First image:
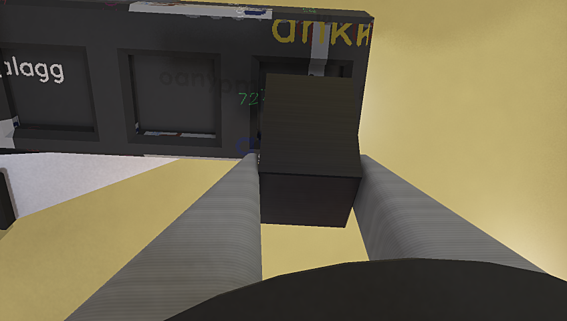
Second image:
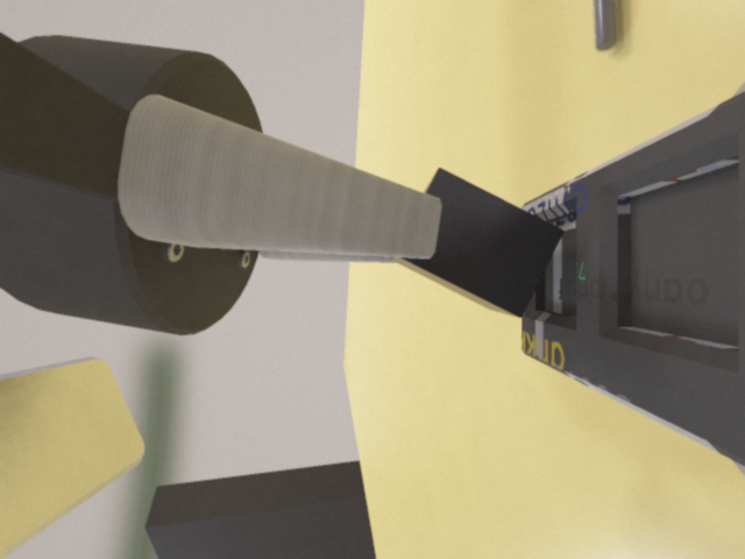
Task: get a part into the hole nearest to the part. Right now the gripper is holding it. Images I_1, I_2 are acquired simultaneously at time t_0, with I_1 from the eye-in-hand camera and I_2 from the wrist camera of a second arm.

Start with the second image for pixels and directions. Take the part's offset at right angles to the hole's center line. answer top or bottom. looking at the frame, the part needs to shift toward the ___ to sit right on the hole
top
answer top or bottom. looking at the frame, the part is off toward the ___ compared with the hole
bottom
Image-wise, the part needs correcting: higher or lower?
Higher
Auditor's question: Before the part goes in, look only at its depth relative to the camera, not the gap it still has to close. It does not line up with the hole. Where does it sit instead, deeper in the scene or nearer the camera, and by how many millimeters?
Deeper in the scene, 1 mm
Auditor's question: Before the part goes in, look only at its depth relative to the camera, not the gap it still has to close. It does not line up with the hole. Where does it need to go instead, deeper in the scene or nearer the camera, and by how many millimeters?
Nearer the camera, 1 mm
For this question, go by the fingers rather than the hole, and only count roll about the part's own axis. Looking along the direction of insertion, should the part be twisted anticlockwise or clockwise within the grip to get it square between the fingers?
clockwise
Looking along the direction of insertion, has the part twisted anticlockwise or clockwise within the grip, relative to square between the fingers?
anticlockwise
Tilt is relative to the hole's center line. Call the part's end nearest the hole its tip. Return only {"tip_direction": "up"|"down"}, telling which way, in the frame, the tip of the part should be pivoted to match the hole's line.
{"tip_direction": "up"}
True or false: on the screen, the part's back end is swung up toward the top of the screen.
True
